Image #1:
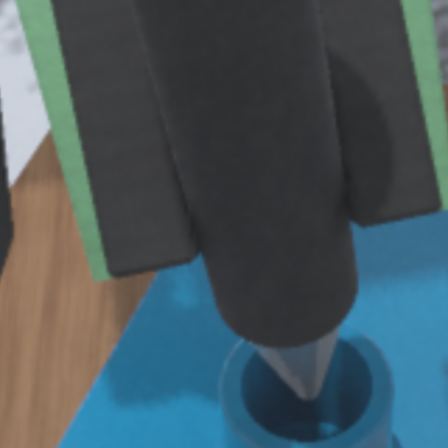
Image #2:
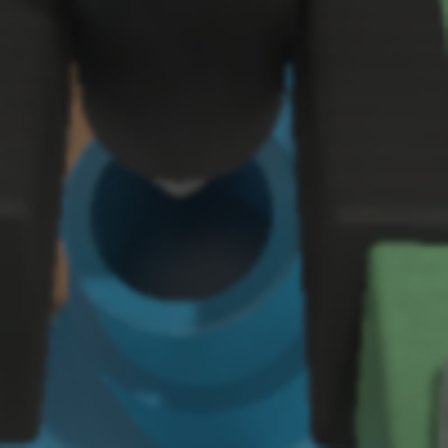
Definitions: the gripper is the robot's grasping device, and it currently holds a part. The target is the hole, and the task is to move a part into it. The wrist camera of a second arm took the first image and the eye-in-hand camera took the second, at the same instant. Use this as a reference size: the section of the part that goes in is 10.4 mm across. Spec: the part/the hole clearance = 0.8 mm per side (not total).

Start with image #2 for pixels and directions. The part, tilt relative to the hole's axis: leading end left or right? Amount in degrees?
Left, 6°
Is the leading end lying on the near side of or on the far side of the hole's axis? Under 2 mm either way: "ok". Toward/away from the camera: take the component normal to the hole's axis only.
ok
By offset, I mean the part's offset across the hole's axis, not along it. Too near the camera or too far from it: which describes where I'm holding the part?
Too far from it.
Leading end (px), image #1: [308, 389]
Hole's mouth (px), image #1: [306, 384]
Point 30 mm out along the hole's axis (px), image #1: [301, 172]
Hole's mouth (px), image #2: [181, 212]
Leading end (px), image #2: [180, 179]
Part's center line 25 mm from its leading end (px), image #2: [182, 30]
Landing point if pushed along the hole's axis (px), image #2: [182, 187]
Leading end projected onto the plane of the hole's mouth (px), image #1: [308, 400]
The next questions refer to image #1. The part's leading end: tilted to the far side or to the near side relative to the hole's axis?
Far side
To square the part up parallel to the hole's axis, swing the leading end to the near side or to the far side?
Near side
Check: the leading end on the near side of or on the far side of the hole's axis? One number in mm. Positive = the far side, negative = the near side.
-2
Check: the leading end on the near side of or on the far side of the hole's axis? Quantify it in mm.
Near side, 2 mm
